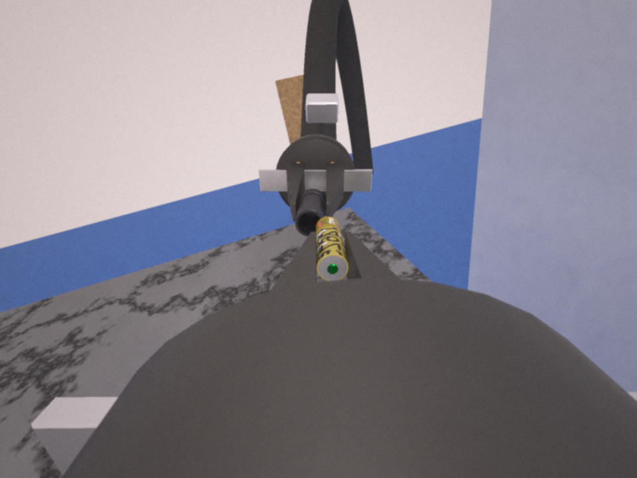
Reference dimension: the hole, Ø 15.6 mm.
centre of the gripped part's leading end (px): x=327, y=227
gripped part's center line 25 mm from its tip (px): x=329, y=244
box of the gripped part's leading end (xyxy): [316, 216, 339, 238]
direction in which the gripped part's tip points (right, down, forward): [-0.01, -0.40, 0.92]
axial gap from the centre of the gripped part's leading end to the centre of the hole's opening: 10.7 mm
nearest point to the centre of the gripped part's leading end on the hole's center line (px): x=308, y=230
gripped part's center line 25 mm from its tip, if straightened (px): x=328, y=246
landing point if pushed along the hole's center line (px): x=327, y=220

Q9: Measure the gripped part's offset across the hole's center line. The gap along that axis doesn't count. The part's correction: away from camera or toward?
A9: Away from the camera.

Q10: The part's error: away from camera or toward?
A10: Toward the camera.
